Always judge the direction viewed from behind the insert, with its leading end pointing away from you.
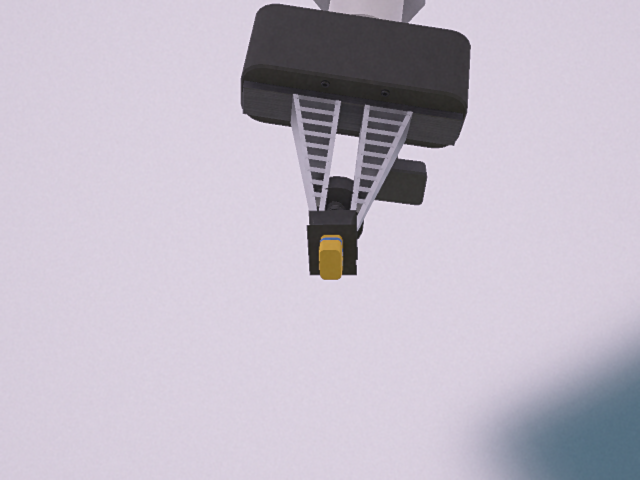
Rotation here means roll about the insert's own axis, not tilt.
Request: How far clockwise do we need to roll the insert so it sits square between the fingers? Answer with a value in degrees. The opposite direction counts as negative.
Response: -10

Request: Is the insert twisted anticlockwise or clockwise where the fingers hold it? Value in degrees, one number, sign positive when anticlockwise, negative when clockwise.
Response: -10
